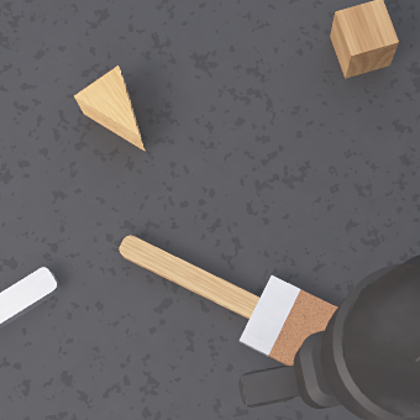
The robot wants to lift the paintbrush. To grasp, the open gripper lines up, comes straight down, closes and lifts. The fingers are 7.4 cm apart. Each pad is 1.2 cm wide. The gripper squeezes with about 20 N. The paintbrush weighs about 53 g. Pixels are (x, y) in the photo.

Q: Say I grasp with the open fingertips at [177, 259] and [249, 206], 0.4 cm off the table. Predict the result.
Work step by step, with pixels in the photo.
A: Way in: a finger hits the paintbrush at [180, 263].
Answer: A finger hits the paintbrush on the way in.
